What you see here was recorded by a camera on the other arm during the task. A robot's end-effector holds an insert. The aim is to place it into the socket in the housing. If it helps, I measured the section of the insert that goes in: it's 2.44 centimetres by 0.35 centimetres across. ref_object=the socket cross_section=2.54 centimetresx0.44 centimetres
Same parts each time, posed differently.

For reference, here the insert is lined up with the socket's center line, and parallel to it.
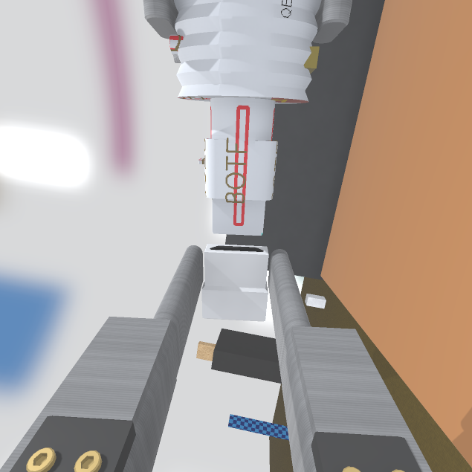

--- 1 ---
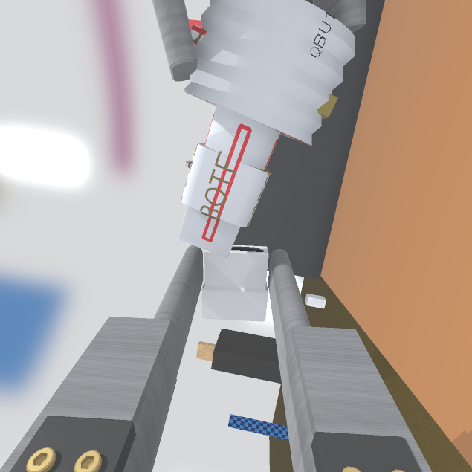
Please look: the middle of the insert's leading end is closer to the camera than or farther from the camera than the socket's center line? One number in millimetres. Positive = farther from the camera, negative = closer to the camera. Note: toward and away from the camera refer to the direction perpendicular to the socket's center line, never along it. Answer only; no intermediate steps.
-8.6

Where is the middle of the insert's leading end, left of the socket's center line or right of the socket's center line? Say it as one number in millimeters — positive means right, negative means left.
-16.1
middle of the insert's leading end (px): (203, 247)
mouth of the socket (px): (236, 248)
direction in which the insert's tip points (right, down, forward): [-0.35, 0.83, 0.44]

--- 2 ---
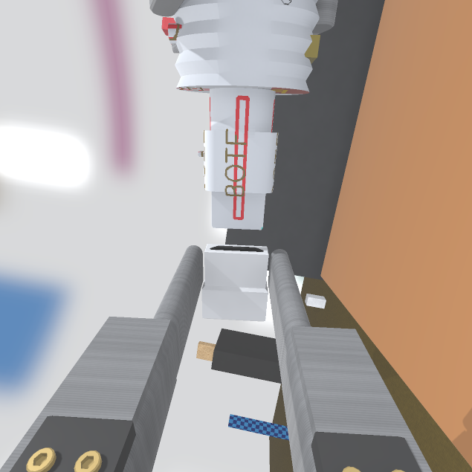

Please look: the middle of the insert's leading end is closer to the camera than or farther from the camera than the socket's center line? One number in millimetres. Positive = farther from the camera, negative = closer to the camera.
-0.3

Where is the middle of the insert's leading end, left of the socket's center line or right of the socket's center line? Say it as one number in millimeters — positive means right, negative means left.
-0.2
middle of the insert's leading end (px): (237, 227)
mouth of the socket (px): (236, 248)
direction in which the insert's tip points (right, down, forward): [-0.03, 0.89, 0.45]
